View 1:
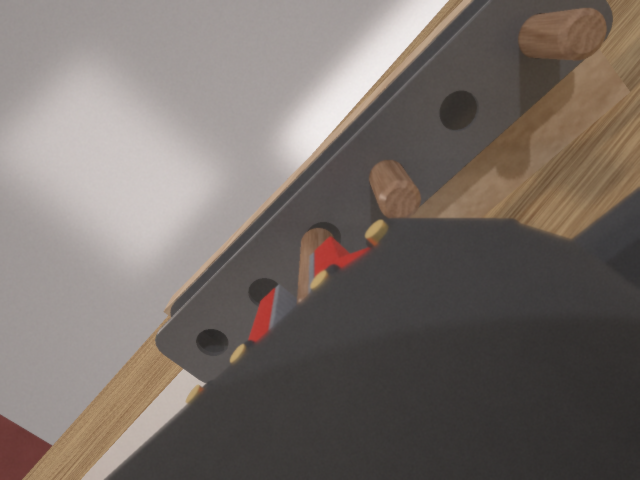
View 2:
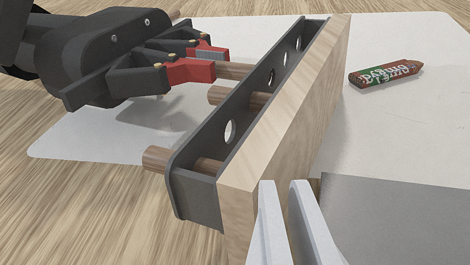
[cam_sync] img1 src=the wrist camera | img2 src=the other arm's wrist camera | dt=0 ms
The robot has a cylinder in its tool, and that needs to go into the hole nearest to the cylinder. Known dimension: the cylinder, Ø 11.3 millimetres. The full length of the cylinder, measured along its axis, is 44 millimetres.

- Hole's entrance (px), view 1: (323, 238)
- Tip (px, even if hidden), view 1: (318, 242)
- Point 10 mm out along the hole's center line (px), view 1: (323, 251)
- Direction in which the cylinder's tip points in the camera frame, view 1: [-0.01, -0.39, 0.92]
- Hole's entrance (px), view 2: (268, 77)
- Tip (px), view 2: (269, 75)
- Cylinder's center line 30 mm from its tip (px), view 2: (225, 70)
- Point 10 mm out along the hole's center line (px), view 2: (253, 75)
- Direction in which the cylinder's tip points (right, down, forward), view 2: [0.90, 0.18, -0.39]
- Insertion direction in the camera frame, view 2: [0.90, 0.18, -0.39]
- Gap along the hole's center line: 0.0001 m
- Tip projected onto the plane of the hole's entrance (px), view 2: (269, 75)
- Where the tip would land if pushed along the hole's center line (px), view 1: (318, 242)

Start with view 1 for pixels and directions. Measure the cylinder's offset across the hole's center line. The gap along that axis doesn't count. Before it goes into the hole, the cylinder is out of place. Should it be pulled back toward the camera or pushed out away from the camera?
Pulled back

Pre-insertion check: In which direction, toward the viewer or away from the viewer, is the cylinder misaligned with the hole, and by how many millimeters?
Away from the viewer, 1.2 mm
